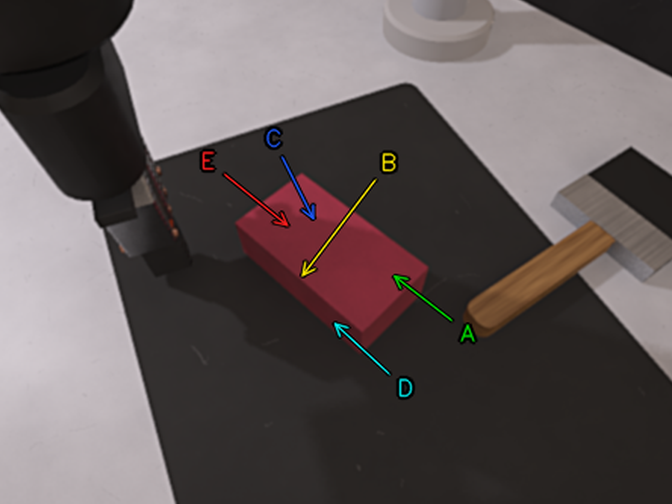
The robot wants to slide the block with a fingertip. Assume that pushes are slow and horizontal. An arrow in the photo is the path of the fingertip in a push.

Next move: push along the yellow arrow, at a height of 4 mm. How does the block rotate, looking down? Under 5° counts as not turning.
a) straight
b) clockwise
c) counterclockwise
c
